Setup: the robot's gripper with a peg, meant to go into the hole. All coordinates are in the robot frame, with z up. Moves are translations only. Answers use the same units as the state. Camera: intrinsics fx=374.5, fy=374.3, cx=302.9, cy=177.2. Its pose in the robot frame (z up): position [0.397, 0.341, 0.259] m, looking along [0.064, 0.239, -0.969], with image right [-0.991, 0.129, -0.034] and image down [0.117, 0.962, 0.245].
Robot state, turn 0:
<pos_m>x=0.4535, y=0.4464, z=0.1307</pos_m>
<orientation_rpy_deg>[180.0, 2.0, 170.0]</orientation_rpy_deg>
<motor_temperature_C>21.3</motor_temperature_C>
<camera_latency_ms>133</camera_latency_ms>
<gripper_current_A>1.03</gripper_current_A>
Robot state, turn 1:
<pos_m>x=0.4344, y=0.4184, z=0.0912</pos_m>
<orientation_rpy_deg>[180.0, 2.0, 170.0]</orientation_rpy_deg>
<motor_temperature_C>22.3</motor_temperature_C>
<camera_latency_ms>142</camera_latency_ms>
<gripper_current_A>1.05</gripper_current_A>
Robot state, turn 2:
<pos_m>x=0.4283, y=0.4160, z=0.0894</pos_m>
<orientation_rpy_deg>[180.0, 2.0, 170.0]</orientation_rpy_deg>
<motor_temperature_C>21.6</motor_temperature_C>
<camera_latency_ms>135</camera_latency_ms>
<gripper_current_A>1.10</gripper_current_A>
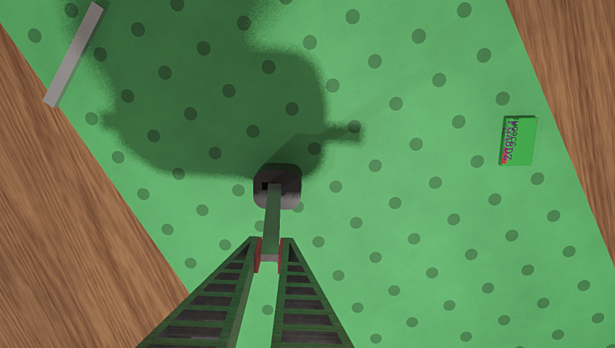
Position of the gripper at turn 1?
x=0.4344, y=0.4184, z=0.0912
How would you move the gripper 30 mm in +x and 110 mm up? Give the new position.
x=0.4583, y=0.4160, z=0.1994
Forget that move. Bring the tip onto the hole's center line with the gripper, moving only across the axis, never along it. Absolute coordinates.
x=0.4323, y=0.4161, z=0.0894
